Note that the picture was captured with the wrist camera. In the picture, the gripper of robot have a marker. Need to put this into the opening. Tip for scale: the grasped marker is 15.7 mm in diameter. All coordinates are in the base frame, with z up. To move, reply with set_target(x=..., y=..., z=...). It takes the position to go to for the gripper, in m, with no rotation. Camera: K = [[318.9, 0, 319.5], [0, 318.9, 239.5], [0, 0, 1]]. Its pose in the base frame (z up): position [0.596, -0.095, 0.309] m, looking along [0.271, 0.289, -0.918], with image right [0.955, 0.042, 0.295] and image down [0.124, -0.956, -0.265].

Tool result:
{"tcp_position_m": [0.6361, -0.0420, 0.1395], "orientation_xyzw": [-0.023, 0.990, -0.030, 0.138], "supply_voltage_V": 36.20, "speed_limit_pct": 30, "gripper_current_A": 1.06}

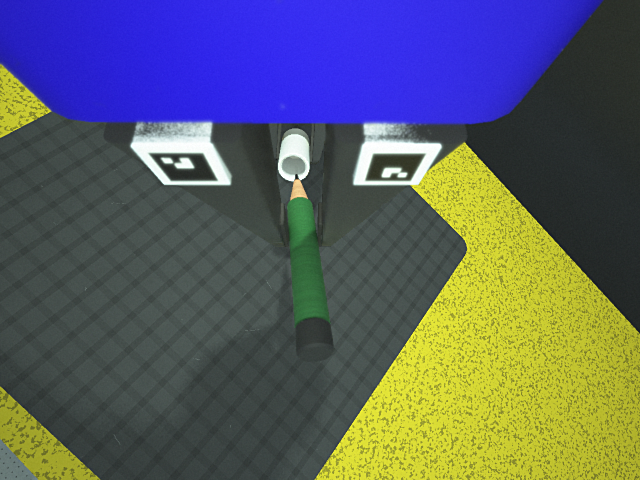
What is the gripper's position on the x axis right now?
0.6361
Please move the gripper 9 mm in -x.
set_target(x=0.6271, y=-0.0420, z=0.1395)
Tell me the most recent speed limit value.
30%
